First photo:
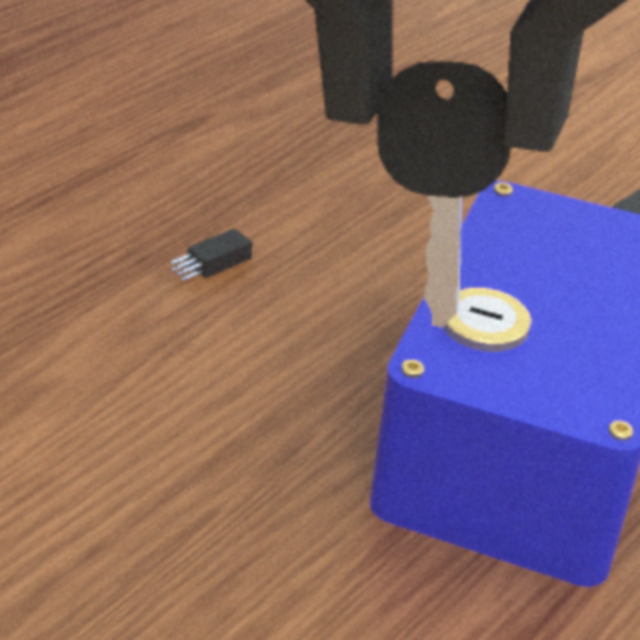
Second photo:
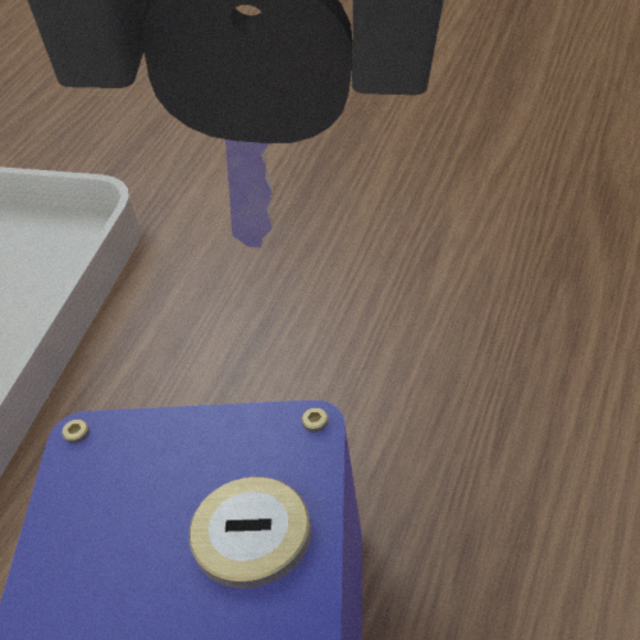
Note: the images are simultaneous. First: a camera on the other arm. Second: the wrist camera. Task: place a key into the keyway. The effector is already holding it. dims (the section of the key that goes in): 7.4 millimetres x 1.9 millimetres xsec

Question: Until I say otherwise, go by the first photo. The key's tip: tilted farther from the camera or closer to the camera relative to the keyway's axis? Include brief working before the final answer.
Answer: If it were straight, the key would be seen about 53° from end-on
It's seen about 71° from end-on
Its top leans 71 - 53 = 18° farther from the camera, so its tip points closer to the camera
Final answer: closer

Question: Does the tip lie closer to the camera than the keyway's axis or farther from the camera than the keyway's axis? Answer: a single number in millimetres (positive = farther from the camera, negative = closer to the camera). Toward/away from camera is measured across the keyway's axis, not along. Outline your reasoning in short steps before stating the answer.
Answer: The first photo: tip at (439, 324), keyway at (486, 313)
The second photo: tip at (255, 242), keyway at (248, 525)
Let g be the gap along the axis, d the offset away from the first photo's camera, and s the offset to the right in the first photo
s ≈ -9.3 mm
In the first photo it looks -3.9 mm out along the axis: 0.8 g + 0.6 d + 0.01 s = -3.9
In the second photo it looks 45.0 mm out along the axis: 0.56 g - 0.81 d + 0.18 s = 45.0
Solving: g = 25.3 mm, d = -40.1 mm
Final answer: -40.1

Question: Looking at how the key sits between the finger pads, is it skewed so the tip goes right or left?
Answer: right

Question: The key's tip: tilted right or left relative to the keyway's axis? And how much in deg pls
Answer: right, 8°
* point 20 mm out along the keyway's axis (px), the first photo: (499, 241)
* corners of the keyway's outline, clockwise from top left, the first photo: (470, 306), (504, 315), (501, 321), (468, 311)
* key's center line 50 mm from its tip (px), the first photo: (445, 71)
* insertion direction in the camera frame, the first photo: [-0.05, 0.82, 0.57]
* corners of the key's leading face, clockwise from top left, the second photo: (248, 237), (262, 238), (261, 248), (248, 247)
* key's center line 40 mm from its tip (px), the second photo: (249, 55)
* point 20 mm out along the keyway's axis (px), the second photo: (222, 454)
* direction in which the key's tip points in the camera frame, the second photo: [-0.10, 0.33, 0.94]
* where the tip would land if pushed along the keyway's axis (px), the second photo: (278, 345)
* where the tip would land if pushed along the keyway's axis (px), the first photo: (423, 420)

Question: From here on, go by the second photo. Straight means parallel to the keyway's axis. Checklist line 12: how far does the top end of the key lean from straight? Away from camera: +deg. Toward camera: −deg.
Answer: -19°

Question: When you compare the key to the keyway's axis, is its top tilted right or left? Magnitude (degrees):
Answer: right, 5°

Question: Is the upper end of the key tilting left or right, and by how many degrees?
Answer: Right, 5 degrees
